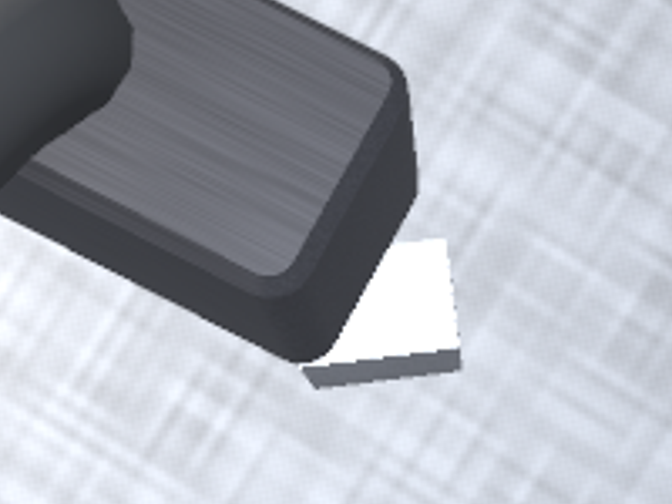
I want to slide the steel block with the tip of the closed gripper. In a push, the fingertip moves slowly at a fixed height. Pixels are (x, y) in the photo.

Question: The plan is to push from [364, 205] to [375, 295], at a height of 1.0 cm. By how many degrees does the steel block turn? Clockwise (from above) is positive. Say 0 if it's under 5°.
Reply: 0
